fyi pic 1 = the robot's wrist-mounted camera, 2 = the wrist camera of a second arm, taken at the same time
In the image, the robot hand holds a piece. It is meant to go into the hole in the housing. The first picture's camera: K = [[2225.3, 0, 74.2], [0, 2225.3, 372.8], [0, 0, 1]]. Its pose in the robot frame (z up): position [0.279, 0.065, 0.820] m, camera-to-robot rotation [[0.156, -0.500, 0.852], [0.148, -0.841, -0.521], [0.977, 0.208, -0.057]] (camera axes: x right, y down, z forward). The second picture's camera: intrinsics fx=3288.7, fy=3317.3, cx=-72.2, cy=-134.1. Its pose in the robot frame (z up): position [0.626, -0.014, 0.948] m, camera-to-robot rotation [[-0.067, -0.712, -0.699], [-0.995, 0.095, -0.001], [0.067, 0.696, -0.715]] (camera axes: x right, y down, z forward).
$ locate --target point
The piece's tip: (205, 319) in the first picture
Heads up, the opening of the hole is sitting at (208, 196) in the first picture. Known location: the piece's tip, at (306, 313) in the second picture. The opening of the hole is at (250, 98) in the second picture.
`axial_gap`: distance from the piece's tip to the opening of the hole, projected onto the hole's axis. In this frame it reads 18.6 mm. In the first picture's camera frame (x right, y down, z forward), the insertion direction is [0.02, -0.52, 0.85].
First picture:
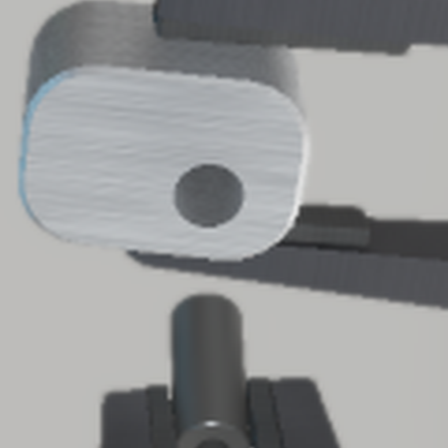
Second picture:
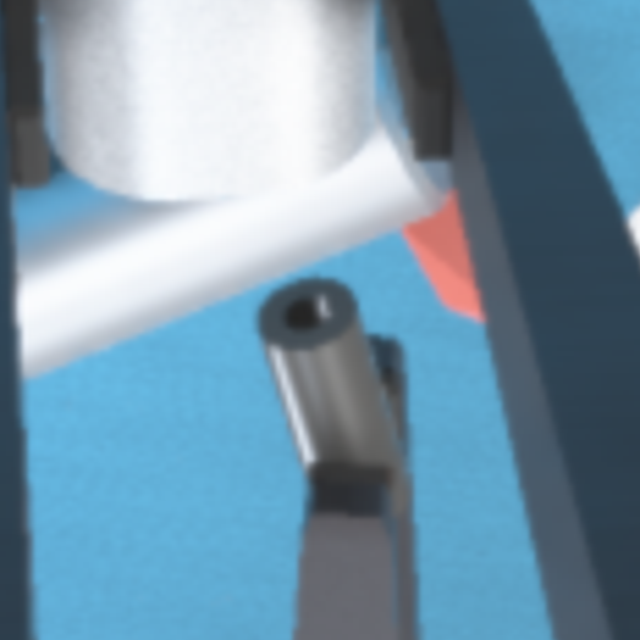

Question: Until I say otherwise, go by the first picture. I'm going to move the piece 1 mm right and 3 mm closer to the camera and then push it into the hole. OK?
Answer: No. Tilt the piece's rear end 12.5° closer to the camera, pivoting on its tip. Then make that move, and push it straight in.
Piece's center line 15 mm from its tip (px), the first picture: (211, 436)
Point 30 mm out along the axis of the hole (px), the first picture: (220, 353)
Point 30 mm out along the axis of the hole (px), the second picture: (258, 448)
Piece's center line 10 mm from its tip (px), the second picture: (340, 423)
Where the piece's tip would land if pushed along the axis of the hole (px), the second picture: (303, 90)
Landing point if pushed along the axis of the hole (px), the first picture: (199, 224)
